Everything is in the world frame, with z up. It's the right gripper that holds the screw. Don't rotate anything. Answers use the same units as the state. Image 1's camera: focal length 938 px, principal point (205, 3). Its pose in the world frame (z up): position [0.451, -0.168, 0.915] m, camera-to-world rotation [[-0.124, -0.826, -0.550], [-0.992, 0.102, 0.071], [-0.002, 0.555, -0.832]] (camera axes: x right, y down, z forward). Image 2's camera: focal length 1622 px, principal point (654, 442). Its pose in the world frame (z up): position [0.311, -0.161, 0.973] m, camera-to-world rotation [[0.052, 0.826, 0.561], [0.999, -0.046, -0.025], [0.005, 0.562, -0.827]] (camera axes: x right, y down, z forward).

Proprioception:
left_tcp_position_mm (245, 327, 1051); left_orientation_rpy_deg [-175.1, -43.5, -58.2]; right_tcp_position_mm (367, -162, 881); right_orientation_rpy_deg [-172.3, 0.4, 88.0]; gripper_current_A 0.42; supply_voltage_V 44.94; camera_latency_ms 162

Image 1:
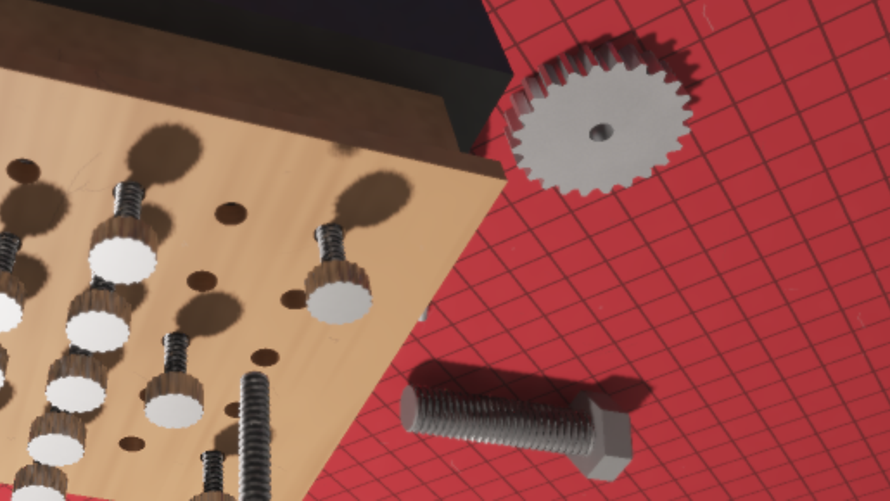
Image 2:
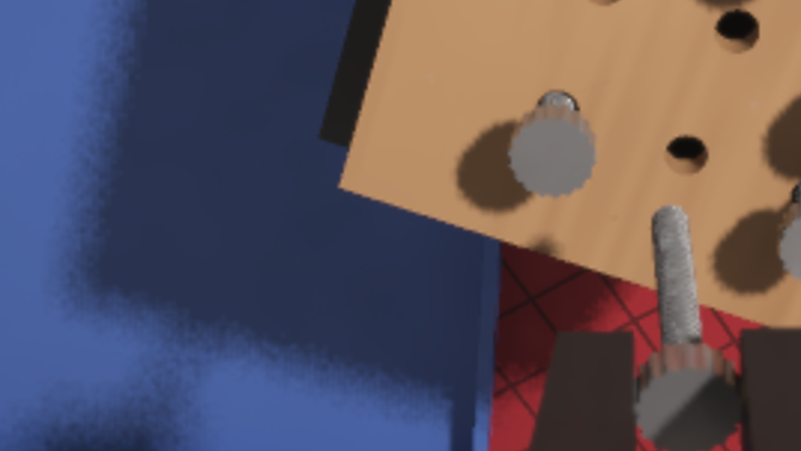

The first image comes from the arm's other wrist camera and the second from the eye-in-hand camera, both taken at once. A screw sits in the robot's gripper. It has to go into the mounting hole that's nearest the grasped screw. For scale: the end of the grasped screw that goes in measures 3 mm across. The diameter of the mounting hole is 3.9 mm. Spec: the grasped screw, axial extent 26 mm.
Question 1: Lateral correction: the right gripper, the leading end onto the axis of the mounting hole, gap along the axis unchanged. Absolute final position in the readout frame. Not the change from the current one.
(370, -160, 881)

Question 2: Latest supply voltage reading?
44.94 V

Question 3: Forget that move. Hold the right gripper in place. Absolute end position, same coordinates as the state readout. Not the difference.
(367, -162, 881)
